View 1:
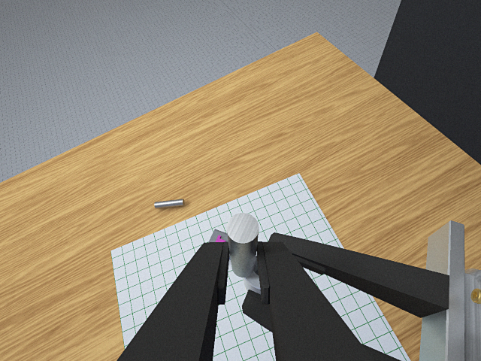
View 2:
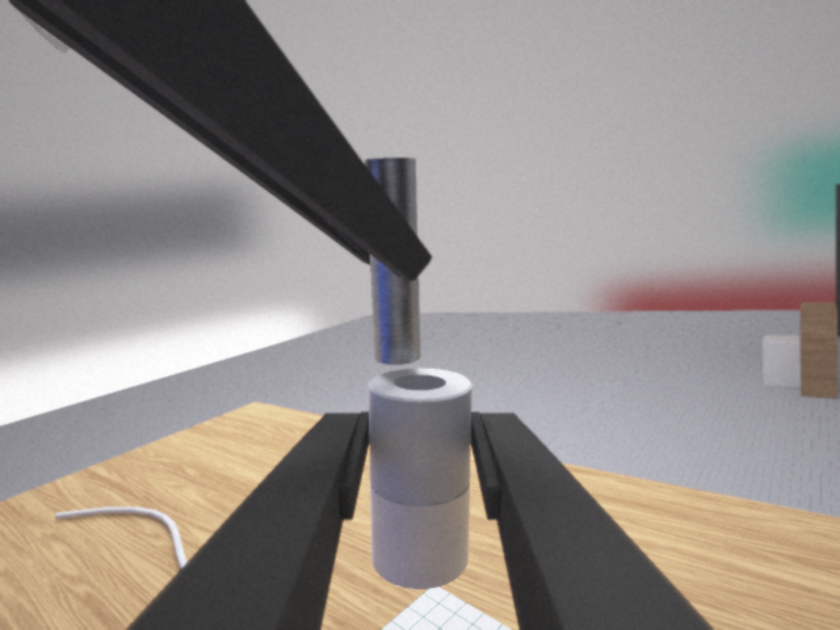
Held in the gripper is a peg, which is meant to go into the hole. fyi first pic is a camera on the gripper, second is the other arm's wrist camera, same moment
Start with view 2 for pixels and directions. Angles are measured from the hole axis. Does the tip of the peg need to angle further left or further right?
Further left
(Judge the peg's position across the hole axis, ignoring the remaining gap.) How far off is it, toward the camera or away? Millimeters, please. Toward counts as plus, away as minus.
-7.3 mm
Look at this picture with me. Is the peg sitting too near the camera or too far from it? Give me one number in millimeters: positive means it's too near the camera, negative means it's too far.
-7.3 mm
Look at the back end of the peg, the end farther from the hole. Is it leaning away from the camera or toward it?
Toward it
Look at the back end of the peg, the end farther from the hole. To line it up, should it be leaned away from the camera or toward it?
Away
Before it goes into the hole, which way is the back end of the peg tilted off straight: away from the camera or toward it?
The back end is tilted 4° toward the camera.
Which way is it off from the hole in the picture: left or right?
Left
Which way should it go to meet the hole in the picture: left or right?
Right
